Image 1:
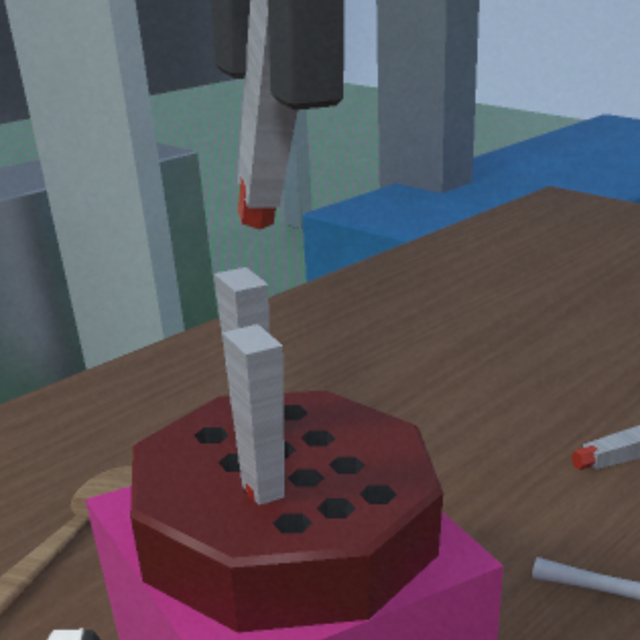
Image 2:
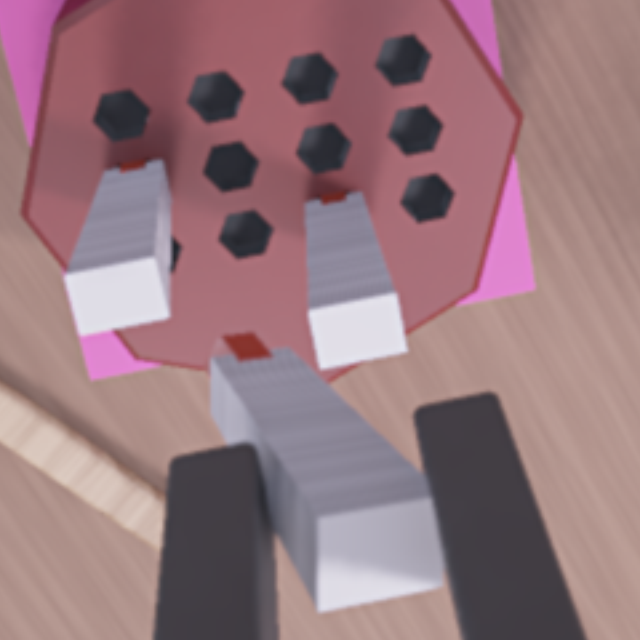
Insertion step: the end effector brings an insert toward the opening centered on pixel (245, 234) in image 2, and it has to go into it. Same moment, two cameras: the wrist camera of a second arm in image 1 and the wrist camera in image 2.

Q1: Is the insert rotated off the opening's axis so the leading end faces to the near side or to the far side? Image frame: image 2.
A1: far side
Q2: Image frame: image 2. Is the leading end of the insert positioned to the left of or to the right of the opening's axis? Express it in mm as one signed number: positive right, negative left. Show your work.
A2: Leading end at (235, 361), opening at (245, 234)
Gap along the axis ≈ 65.9 mm
Pushed straight in, it lands at (235, 179)
Its miss has a component of 9.6 px left
Scale that way ≈ 5.68 px/mm
Offset = 9.6 / 5.68 = 1.7 mm
Answer: -1.7
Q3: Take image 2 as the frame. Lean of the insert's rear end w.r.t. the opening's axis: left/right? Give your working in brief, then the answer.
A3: Leading end at (235, 361)
50 mm back along its center line: (379, 548)
If it were straight, that would be at (235, 615)
The difference has a component of 144.6 px right
At about 10.42 px/mm, that's 144.6 / 10.42 = 13.9 mm
Its rear end leans asin(13.9 / 50) = 16° that way, so its leading end points left
Answer: right
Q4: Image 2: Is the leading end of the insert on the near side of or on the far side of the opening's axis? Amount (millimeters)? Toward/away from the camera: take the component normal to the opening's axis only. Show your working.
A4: Image 2: leading end at (235, 361), opening at (245, 234)
Image 1: leading end at (255, 218), opening at (236, 462)
Let g be the gap along the axis, d the offset away from image 2's camera, and s the offset to the right in image 2
s ≈ -1.7 mm
In image 2 it looks 16.3 mm out along the axis: 0.39 g + 0.92 d + 0.01 s = 16.3
In image 1 it looks 57.4 mm out along the axis: 0.84 g - 0.11 d - 0.53 s = 57.4
Solving: g = 65.9 mm, d = -10.2 mm
Answer: 10.2 mm to the near side
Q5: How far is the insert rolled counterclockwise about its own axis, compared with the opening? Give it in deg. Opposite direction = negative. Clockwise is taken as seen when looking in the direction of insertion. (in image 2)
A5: -12
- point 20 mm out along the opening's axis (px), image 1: (230, 399)
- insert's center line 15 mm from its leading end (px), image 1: (262, 160)
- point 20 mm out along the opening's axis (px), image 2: (246, 282)
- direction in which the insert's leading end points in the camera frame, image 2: [-0.37, -0.16, 0.92]
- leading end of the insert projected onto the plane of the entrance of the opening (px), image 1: (270, 452)
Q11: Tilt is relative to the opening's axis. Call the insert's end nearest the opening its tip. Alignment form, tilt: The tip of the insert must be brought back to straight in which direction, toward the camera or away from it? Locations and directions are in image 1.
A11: The tip must be brought back 15° toward the camera.
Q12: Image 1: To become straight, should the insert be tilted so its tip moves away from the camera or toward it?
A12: It should be tilted so its tip moves toward the camera.
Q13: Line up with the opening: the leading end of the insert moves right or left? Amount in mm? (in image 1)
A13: 9.8 mm left
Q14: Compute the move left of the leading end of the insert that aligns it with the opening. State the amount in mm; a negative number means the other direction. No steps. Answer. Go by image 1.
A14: 9.8
